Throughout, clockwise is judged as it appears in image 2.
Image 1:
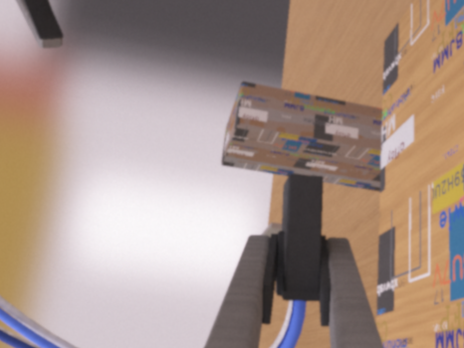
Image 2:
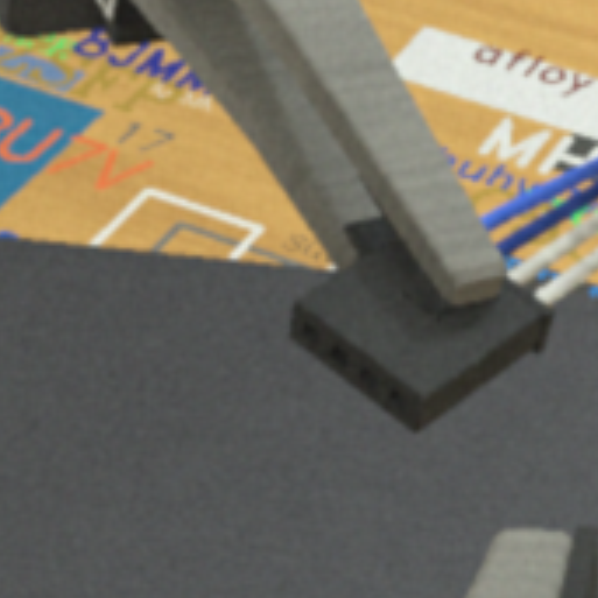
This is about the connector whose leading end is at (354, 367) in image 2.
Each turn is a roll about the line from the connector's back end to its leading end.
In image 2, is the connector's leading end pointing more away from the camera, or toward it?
toward
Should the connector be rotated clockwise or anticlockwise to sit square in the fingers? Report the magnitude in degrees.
clockwise, 4°
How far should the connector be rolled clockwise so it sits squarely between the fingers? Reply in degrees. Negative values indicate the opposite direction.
4
